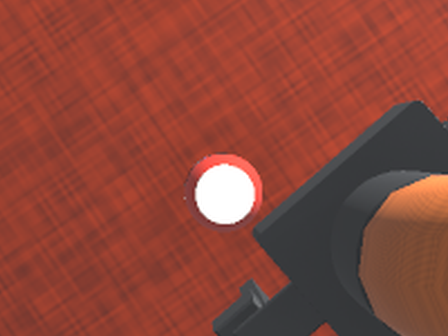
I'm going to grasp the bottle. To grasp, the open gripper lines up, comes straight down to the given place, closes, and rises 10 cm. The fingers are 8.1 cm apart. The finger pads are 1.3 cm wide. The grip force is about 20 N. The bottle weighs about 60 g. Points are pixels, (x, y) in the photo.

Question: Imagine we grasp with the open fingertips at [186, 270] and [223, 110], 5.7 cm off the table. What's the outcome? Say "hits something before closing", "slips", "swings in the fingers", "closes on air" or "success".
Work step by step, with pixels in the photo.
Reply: Way in: clear.
The fingers overlap it by 2.8 cm from their tips.
Width at the pads: 3.7 cm
Once gripped, the pads press on it about 5° from head-on.
Weight: about 60 g
Center of mass: [222, 191], 0.9 cm horizontally from the middle of where it's gripped
The pads can hold that.
Answer: success
